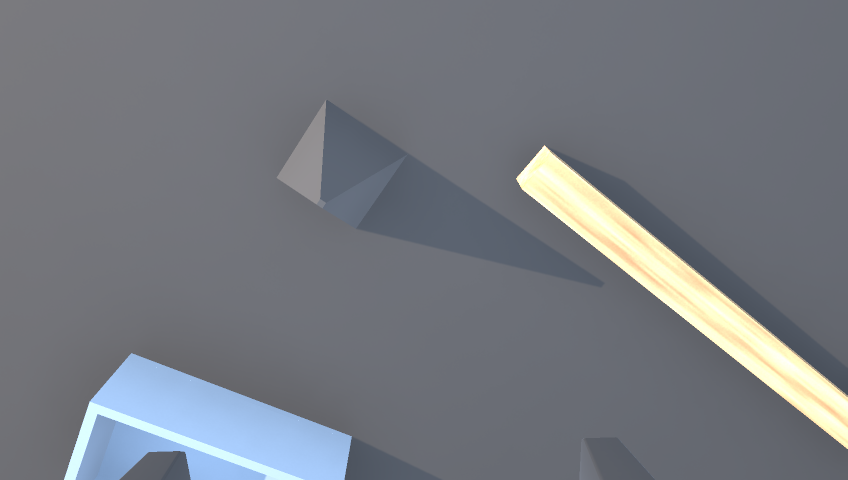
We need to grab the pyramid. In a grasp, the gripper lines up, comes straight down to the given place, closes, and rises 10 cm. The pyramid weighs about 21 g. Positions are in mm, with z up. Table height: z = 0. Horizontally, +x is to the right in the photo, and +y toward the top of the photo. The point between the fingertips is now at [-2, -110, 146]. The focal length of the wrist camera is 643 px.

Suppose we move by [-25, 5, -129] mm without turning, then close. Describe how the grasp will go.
It slips out as the fingers close.

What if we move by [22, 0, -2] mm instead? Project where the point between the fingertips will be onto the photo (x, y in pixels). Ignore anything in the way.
[511, 459]
